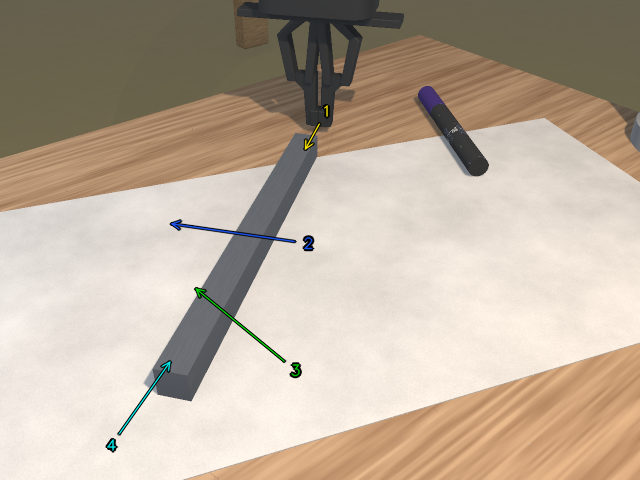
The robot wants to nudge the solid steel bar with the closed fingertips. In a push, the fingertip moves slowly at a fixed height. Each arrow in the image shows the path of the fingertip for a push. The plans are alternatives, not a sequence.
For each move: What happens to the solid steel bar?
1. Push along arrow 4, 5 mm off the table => It slides along with almost no turn.
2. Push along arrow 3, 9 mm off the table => It slides, and turns clockwise by about 15° (seen from above).
